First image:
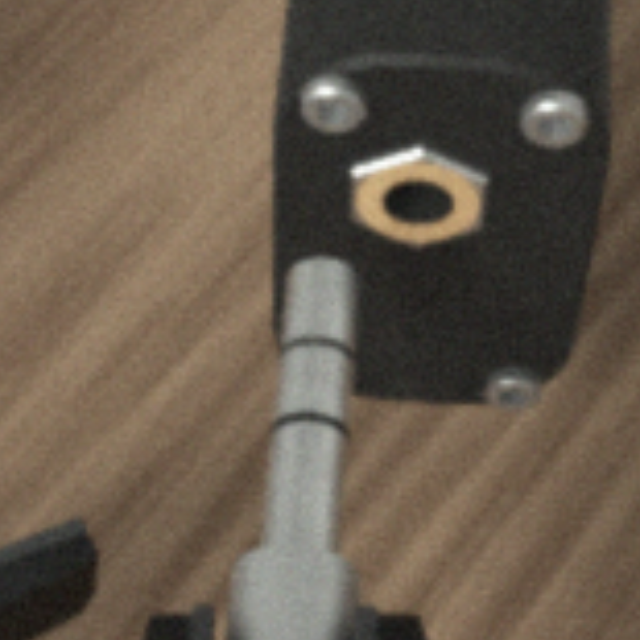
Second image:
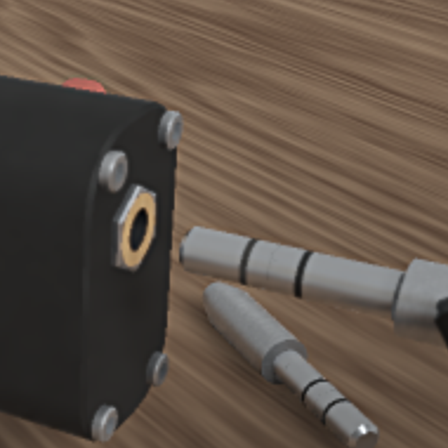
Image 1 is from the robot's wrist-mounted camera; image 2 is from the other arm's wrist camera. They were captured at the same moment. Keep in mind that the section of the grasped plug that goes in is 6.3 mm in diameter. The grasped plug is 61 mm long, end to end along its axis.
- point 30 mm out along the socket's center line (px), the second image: [340, 275]

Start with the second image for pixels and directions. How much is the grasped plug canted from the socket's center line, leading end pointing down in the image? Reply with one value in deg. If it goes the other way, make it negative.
0
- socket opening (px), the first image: [417, 202]

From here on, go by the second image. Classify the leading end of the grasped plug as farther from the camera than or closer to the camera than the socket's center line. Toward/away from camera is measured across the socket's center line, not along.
closer
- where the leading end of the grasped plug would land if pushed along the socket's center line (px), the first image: [333, 177]
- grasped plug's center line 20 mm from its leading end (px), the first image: [307, 469]
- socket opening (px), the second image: [138, 229]

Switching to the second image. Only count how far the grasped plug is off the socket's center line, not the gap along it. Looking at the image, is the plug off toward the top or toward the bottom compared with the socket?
It's off toward the bottom of the image.

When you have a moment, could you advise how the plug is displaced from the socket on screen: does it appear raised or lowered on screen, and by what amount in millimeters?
Lowered, 1.0 mm
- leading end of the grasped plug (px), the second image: [185, 247]
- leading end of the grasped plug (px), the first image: [325, 272]
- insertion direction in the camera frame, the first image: [0.08, -0.80, 0.60]
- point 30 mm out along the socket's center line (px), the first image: [400, 487]
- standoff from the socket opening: 10.6 mm
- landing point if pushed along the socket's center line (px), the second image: [115, 231]
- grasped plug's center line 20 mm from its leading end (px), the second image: [328, 280]
